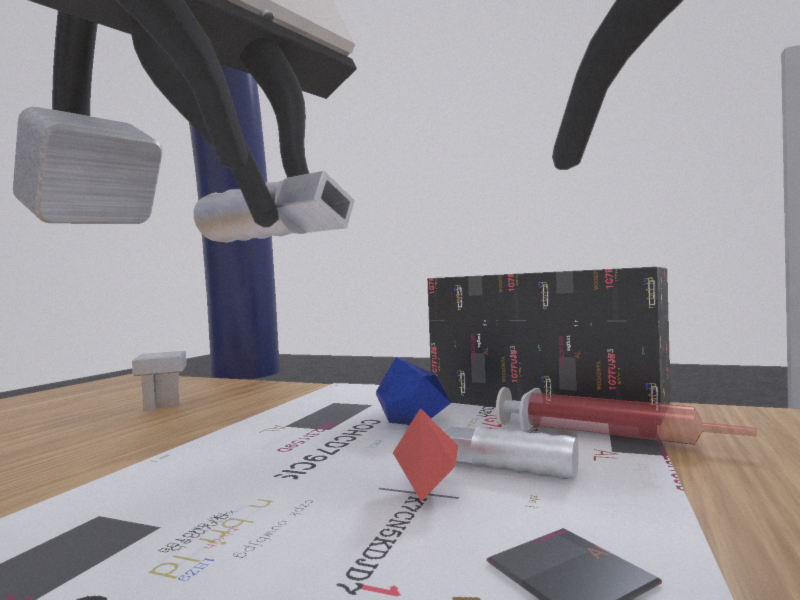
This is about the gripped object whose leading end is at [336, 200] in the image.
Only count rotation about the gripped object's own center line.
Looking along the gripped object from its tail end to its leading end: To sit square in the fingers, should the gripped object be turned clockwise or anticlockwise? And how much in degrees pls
Clockwise, 30°
